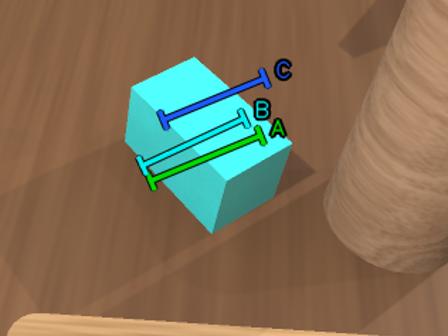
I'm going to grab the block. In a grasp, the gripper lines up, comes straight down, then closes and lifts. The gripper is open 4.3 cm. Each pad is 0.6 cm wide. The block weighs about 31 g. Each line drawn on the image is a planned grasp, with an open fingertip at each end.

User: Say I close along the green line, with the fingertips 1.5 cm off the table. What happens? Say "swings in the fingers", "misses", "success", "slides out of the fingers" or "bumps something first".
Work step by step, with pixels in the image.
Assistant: Open fingertips: [150, 180] and [260, 135]
Way in: clear.
The fingers overlap it by 1.3 cm from their tips.
Width at the pads: 2.7 cm
Once gripped, the pads press on it head-on.
Weight: about 31 g
Center of mass: [202, 142], 0.7 cm horizontally from the middle of where it's gripped
The pads can hold that.
Answer: success
